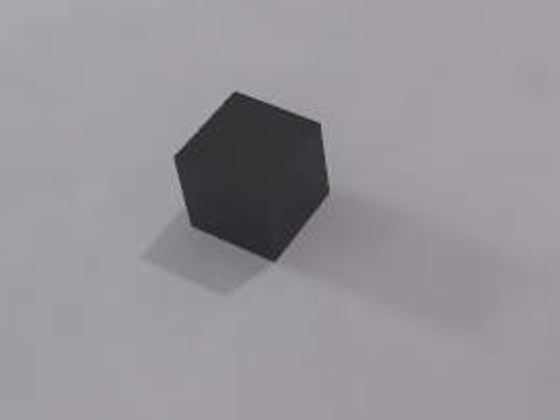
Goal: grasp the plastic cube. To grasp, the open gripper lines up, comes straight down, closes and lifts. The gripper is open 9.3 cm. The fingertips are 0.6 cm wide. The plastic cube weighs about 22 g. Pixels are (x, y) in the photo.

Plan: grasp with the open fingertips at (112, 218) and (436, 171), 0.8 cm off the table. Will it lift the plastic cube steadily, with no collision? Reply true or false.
true
